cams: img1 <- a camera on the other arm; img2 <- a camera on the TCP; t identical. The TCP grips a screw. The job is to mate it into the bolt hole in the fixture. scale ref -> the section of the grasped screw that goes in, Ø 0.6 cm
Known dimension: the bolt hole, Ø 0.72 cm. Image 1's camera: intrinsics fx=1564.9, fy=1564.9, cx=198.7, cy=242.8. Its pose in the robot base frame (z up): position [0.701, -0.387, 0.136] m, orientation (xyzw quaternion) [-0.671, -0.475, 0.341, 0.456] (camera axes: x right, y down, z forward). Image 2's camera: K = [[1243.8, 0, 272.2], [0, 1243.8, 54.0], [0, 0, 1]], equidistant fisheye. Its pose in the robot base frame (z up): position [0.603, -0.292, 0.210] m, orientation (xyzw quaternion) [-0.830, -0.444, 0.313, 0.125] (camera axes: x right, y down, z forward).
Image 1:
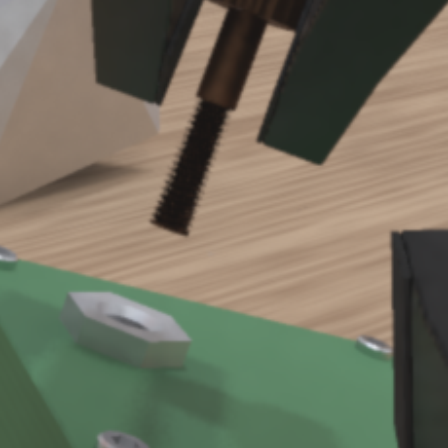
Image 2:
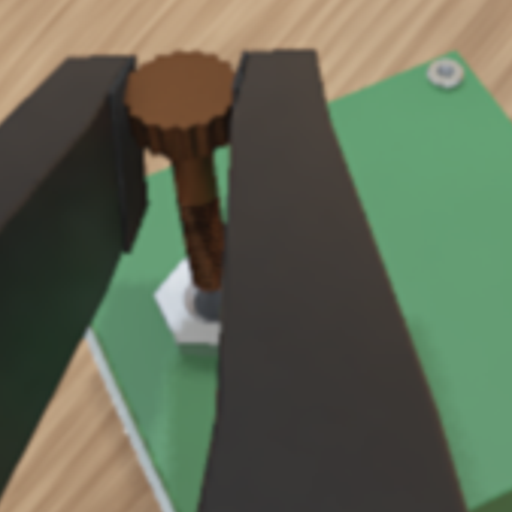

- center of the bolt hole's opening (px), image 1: (129, 316)
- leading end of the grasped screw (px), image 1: (168, 229)
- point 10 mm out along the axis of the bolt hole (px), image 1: (153, 251)
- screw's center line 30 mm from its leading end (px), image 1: (246, 19)
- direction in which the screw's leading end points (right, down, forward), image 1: [-0.35, 0.93, 0.09]
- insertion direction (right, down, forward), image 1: [-0.34, 0.92, 0.21]
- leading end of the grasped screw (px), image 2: (210, 277)
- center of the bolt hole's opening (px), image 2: (214, 297)
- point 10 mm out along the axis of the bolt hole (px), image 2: (207, 262)
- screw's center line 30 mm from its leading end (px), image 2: (187, 124)
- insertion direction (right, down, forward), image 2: [0.07, 0.67, 0.74]
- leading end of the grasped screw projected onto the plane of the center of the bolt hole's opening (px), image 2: (221, 328)
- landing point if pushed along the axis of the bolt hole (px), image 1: (132, 328)
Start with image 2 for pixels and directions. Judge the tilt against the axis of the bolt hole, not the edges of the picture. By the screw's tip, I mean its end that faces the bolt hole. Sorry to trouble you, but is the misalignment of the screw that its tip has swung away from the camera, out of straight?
No
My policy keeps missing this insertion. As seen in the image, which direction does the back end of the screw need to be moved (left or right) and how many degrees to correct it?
Left, 2 degrees
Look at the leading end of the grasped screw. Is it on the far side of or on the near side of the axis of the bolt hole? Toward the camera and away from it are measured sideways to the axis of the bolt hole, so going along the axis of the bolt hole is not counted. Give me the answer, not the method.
near side
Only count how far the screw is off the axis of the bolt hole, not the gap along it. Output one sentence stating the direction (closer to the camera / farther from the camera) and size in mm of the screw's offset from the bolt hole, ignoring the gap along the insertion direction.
The screw is 5.8 mm closer to the camera.
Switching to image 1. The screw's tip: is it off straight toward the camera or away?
Toward, by 7°.
